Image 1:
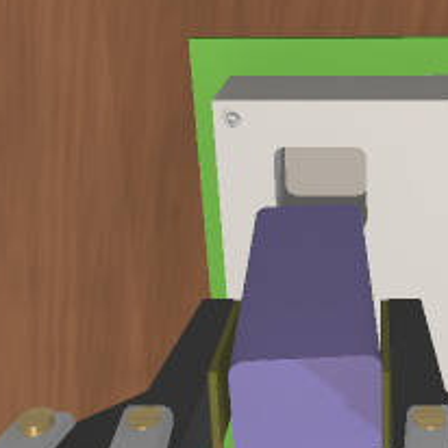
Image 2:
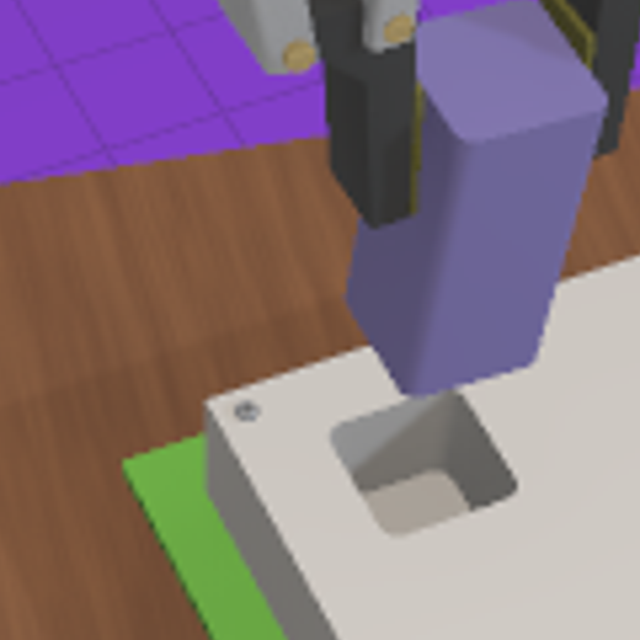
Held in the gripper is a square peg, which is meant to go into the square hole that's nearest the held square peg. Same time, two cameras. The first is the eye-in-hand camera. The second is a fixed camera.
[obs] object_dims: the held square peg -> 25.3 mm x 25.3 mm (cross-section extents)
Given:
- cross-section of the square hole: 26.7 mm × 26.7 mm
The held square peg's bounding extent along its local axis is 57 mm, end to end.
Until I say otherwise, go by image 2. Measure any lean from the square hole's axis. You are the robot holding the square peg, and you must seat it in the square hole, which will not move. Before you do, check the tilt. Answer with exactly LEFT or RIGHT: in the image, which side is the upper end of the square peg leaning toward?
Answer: RIGHT
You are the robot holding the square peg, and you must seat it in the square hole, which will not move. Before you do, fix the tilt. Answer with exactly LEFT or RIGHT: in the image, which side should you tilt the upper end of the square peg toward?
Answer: LEFT
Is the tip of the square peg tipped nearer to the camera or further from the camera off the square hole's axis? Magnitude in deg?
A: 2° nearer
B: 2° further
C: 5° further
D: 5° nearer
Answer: A
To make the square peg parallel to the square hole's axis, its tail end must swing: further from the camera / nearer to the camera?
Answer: nearer
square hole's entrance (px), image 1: (320, 189)
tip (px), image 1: (310, 252)
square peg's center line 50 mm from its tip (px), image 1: (308, 393)
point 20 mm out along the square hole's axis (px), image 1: (315, 221)
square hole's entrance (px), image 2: (422, 460)
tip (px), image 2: (440, 327)
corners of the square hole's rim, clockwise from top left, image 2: (322, 429), (456, 383), (524, 492), (387, 541)
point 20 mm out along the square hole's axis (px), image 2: (432, 388)
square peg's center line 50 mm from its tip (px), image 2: (491, 102)
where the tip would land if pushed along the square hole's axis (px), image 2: (422, 461)
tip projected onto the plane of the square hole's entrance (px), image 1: (320, 190)
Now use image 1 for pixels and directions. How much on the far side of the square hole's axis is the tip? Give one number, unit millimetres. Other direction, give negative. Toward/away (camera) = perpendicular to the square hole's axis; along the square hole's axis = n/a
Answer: 0
